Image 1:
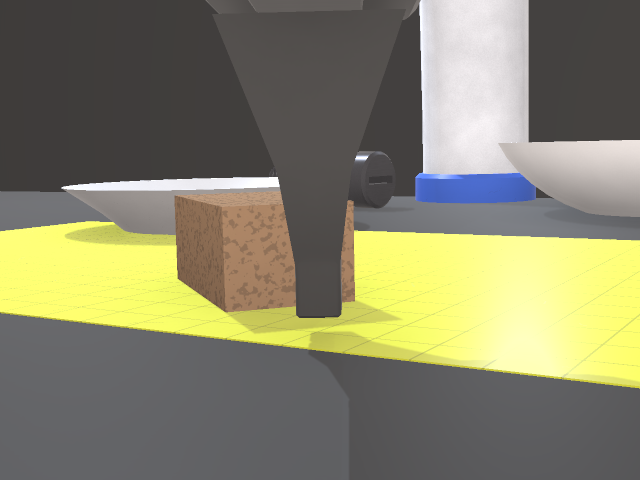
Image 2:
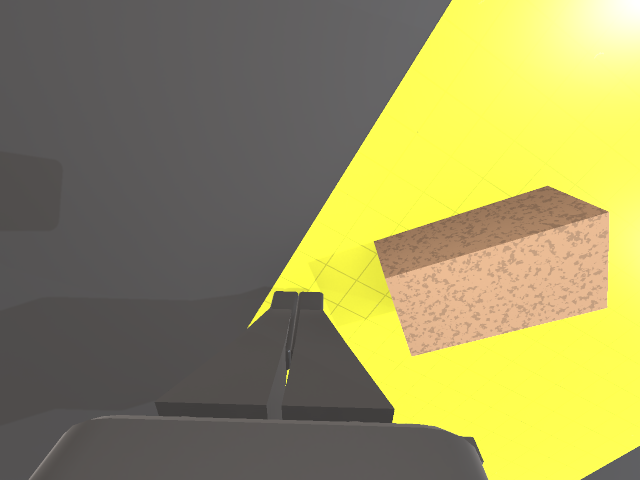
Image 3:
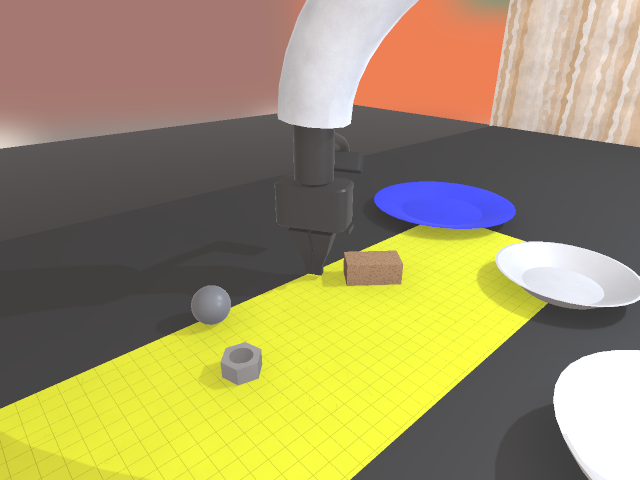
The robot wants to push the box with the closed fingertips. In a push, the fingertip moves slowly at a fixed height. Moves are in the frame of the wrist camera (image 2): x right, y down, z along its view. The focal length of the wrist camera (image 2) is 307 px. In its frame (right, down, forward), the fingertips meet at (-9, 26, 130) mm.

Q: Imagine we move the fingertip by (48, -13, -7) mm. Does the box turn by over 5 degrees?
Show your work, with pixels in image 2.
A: The push goes from (298, 300) to (419, 271).
In image 2, it goes mostly right.
The center of mass is at (479, 271). Projected to the push's height, it's at (470, 261).
The push's line passes through the center of mass.
Pushing right, through the center of mass, slides it with almost no turn.
Answer: No
